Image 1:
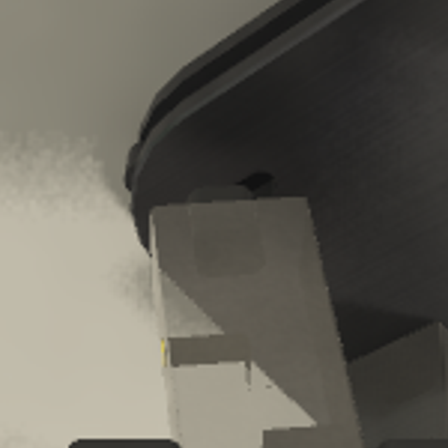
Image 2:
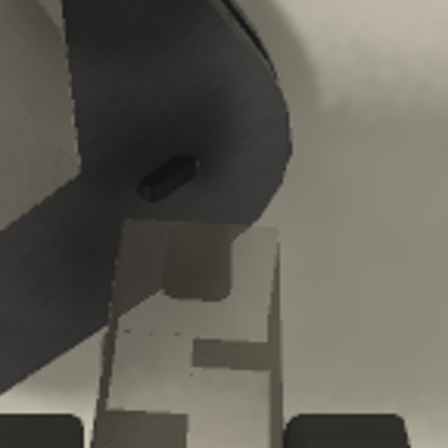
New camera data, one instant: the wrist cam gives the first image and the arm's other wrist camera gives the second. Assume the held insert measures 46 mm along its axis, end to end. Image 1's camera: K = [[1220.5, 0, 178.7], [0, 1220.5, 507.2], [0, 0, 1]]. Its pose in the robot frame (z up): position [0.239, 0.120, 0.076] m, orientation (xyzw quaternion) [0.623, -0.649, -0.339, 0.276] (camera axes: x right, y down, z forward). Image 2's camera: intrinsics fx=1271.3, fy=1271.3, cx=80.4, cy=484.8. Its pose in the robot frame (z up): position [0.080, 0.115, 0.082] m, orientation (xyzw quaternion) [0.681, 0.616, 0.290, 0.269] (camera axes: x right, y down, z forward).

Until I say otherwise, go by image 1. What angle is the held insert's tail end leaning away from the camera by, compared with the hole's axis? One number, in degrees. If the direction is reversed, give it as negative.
4

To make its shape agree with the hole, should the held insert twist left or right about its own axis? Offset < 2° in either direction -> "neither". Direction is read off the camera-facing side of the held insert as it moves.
Left

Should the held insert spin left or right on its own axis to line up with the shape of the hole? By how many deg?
Left, 39°

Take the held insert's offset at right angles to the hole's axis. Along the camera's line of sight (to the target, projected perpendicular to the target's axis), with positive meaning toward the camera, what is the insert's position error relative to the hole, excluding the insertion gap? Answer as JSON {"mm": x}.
{"mm": 3.5}

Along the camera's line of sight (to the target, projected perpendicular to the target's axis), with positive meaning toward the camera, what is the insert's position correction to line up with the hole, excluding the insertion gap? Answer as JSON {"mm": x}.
{"mm": -3.5}

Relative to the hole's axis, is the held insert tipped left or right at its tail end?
Right
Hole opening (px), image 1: (247, 193)
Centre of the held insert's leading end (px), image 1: (219, 197)
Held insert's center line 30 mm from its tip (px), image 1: (259, 425)
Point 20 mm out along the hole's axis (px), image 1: (241, 320)
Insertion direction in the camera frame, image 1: [0.06, -0.78, 0.62]
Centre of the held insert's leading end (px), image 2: (199, 235)
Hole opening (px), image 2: (167, 177)
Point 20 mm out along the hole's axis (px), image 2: (191, 295)
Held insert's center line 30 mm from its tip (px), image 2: (188, 415)
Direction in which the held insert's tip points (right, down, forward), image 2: [0.10, -0.67, 0.73]
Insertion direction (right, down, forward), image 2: [-0.06, -0.72, 0.69]
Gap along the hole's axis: 5.5 mm
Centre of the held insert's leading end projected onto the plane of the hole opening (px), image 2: (192, 205)
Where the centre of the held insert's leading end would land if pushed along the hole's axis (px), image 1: (221, 165)

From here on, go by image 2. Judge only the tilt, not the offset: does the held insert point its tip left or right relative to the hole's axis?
Right

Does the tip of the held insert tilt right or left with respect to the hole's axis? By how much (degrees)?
Right, 8°
